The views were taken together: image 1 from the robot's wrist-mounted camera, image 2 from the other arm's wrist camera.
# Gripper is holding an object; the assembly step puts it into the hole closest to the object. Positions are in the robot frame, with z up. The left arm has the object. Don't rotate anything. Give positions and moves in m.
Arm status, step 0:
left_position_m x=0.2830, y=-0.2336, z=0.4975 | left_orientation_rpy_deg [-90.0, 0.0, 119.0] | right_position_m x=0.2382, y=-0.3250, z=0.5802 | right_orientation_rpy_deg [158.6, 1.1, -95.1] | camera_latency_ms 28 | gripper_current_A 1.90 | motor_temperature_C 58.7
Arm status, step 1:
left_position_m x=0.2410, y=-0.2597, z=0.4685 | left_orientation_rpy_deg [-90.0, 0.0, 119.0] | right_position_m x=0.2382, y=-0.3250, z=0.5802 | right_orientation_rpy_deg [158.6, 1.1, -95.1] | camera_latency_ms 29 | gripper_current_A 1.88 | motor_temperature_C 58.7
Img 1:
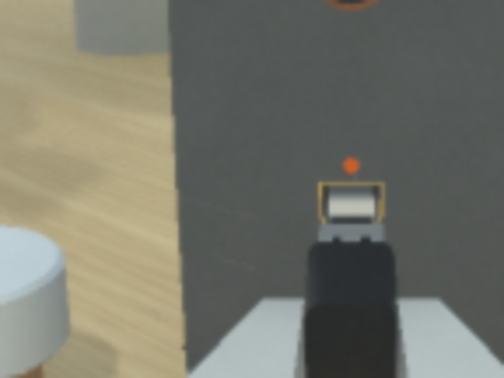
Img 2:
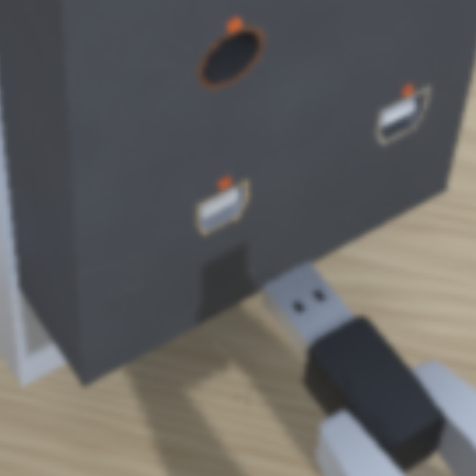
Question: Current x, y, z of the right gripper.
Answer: x=0.2382, y=-0.3250, z=0.5802
